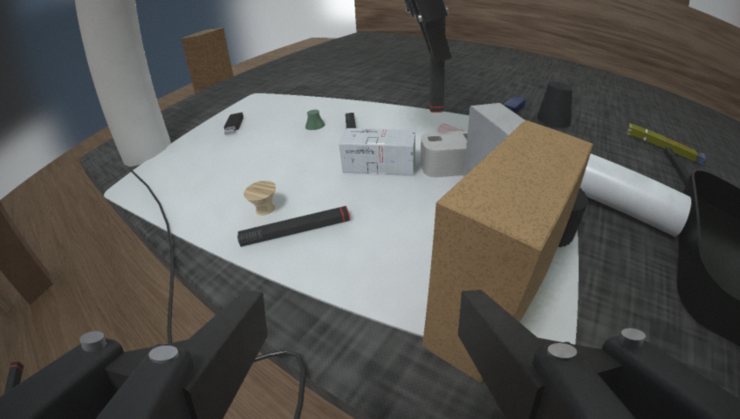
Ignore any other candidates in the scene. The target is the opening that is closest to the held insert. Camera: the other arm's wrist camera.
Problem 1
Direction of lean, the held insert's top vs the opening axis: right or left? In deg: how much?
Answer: 0°
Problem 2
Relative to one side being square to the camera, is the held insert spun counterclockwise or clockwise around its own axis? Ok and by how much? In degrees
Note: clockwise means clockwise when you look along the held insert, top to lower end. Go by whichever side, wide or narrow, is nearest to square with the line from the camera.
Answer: Can't tell exactly from this view: somewhere between 15° clockwise and 21° counterclockwise. A closer look or another angle would help.
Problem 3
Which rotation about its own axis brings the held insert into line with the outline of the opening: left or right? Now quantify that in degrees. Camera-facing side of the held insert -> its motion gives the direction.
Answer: Unclear from this view: probably between 18° left and 19° right. I'd look again from closer, or from another side.
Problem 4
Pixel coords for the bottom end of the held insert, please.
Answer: [436, 110]
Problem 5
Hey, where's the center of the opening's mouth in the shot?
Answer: [434, 138]
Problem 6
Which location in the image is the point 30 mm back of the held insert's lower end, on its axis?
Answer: [437, 73]
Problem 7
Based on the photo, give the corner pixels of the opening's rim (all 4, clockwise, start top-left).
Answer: [426, 136], [440, 135], [443, 140], [429, 141]
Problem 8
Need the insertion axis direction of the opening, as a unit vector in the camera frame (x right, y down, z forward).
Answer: [0.06, 0.78, 0.62]
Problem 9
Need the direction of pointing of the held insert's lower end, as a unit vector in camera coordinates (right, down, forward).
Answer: [0.06, 0.78, 0.62]
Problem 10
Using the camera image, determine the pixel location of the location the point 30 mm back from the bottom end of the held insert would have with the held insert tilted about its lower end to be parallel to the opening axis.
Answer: [437, 73]
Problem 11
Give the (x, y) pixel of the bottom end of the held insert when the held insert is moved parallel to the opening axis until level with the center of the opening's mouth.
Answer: [435, 138]
